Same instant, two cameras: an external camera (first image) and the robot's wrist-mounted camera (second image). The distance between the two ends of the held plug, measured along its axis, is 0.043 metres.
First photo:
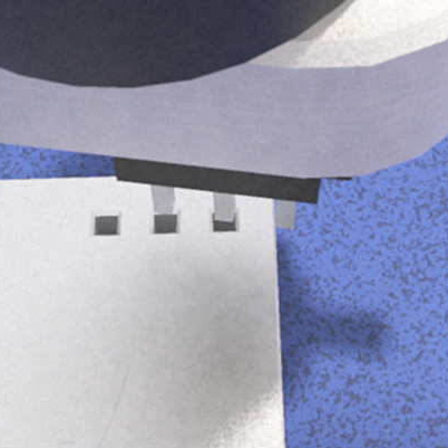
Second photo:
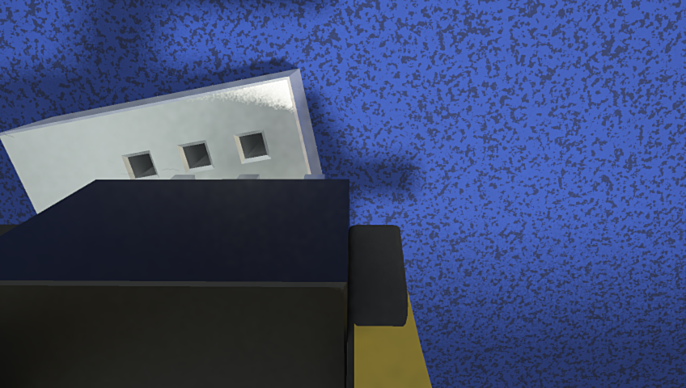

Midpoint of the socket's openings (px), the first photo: [164, 221]
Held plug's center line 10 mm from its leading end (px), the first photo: [223, 183]

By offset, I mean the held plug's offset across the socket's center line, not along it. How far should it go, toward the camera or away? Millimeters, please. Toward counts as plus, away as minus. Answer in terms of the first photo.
-5.6 mm

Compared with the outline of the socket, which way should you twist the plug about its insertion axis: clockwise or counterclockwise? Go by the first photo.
Twist it counterclockwise.

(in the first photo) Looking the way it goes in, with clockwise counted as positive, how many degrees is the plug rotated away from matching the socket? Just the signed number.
+10
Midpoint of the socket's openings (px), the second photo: [195, 157]
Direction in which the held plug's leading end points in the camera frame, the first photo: [-0.01, 0.53, 0.85]
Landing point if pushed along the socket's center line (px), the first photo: [226, 239]

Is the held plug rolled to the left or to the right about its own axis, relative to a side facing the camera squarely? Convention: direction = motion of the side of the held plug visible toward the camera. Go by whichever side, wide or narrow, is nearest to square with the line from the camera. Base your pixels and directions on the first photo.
Left
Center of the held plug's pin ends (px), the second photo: [250, 183]
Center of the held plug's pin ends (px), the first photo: [225, 213]
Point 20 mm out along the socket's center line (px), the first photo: [157, 162]
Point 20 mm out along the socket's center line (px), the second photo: [152, 192]
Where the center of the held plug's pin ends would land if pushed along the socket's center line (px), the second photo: [260, 168]
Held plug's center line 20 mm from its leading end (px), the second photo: [218, 231]
